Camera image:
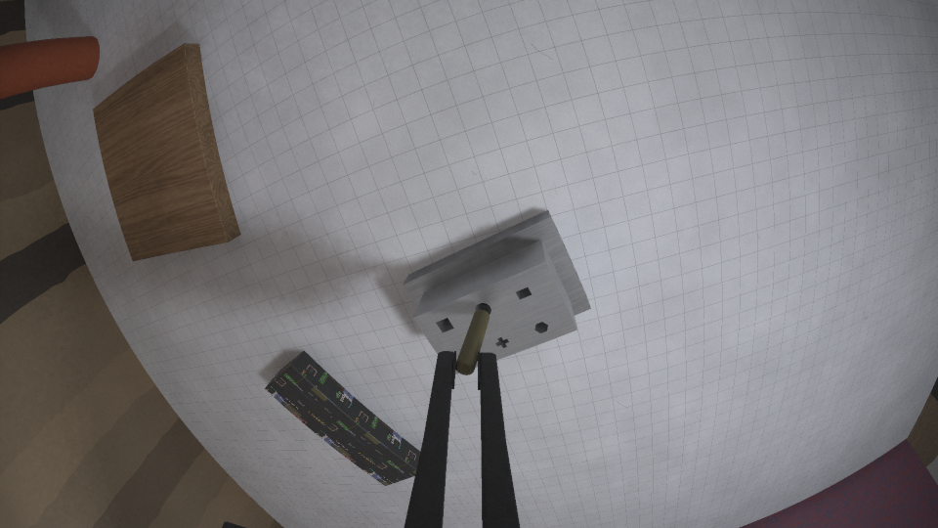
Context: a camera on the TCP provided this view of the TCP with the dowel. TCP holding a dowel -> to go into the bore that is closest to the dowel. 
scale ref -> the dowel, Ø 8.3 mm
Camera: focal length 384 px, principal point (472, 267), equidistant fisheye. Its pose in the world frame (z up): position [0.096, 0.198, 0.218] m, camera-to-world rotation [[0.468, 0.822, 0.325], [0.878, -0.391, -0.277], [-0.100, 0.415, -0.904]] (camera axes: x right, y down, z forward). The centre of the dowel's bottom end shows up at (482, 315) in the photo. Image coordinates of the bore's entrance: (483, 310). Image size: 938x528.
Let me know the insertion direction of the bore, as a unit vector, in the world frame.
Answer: [0.00, 0.00, -1.00]

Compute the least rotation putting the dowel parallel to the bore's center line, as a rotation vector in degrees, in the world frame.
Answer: [-4, 3, 0]

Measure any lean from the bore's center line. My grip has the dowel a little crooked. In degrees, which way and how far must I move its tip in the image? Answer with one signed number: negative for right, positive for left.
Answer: 5°

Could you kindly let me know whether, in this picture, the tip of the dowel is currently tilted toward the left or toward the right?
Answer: The tip is tilted toward the right.

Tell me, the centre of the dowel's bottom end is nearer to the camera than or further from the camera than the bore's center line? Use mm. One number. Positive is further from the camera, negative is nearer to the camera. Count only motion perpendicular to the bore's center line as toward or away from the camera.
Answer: -1.2

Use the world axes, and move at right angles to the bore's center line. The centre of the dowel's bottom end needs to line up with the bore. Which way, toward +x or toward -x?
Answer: +x

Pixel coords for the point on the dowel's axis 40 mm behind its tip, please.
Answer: (465, 364)

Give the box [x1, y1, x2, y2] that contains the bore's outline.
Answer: [474, 303, 491, 317]

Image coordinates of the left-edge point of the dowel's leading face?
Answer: (476, 314)

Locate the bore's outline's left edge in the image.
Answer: (475, 308)

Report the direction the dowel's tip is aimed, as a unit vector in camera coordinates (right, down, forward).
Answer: [0.19, -0.41, 0.89]

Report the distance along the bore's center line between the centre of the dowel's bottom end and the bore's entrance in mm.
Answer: 7.3 mm

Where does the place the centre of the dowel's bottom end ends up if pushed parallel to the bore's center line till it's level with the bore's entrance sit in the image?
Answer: (483, 308)

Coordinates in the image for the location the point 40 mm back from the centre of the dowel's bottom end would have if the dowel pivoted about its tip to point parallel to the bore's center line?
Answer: (474, 365)
